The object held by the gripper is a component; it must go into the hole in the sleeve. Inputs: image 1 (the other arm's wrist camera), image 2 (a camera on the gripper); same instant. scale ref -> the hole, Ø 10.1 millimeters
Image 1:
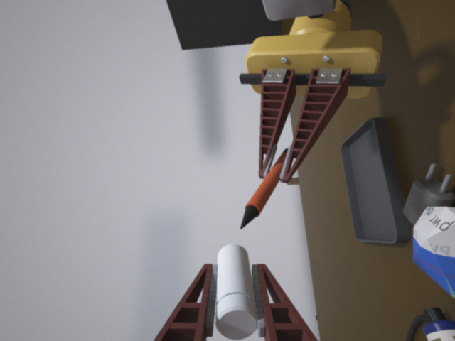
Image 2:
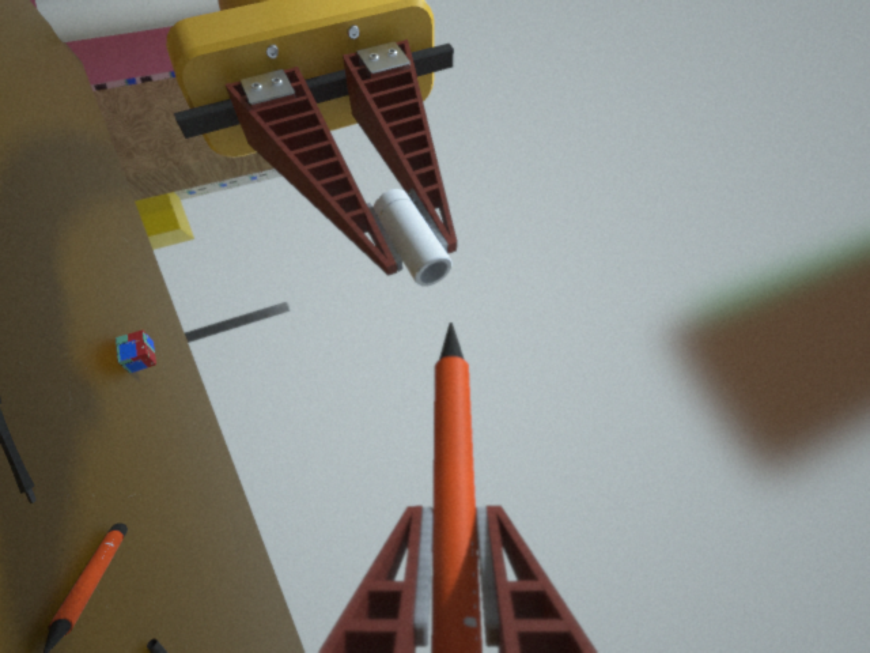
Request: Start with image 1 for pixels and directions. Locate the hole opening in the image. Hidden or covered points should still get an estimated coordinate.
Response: (233, 256)
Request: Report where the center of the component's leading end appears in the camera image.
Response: (240, 228)
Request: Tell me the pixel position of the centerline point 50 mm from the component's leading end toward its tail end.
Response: (270, 182)
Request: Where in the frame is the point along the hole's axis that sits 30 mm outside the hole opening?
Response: (231, 223)
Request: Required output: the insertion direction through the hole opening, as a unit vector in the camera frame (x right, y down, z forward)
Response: [0.02, 0.30, -0.95]
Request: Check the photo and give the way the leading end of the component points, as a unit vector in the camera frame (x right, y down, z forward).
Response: [-0.44, 0.45, -0.78]
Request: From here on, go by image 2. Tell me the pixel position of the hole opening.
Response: (434, 272)
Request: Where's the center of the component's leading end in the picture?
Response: (450, 323)
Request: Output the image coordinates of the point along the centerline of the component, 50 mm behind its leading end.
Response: (453, 484)
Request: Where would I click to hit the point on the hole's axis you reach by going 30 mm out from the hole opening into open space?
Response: (480, 344)
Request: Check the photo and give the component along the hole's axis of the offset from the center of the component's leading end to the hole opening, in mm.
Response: 20.6 mm
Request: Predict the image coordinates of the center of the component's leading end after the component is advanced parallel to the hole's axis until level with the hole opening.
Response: (420, 274)
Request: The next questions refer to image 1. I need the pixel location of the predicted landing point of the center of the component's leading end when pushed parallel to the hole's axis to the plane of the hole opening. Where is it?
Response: (244, 252)
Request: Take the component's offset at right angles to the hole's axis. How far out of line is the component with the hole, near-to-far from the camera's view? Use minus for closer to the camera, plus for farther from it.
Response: -1.8 mm
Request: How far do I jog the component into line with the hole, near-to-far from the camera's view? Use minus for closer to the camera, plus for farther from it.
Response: +1.8 mm
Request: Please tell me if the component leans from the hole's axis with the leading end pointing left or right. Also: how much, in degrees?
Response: left, 28 deg
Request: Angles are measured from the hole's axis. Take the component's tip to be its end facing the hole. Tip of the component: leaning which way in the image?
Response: Left
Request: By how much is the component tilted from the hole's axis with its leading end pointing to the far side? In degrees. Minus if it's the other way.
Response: 10
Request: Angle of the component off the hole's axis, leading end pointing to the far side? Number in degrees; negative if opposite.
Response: 10
